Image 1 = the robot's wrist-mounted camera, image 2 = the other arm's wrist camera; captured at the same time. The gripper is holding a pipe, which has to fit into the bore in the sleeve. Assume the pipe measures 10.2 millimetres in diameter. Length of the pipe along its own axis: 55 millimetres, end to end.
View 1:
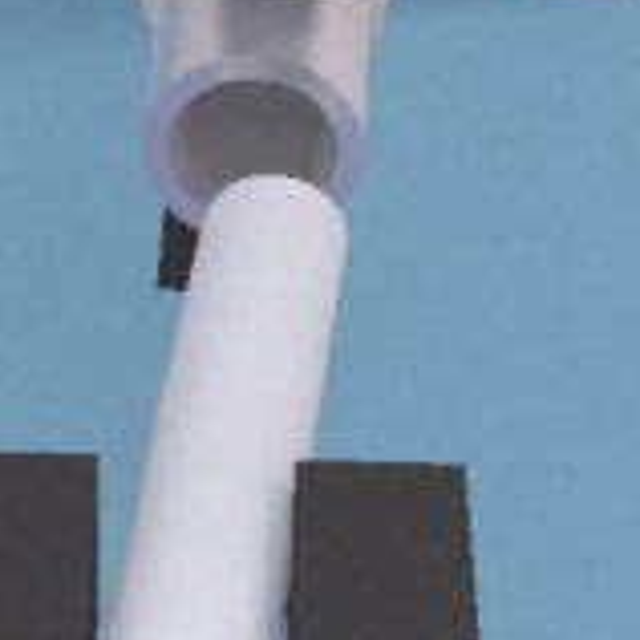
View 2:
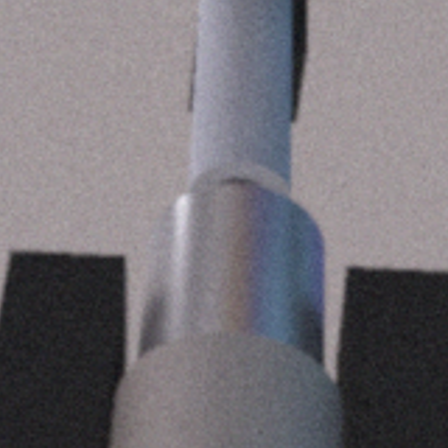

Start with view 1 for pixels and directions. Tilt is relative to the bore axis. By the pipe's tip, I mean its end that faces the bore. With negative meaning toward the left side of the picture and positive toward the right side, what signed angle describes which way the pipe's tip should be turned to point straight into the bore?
-5°
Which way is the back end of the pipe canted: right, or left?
It's canted left.
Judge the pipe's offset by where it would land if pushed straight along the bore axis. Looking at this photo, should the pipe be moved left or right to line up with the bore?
It should be moved left.
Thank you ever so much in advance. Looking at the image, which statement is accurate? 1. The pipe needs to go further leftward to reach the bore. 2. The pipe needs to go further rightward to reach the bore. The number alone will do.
1
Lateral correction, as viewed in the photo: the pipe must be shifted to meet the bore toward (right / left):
Left
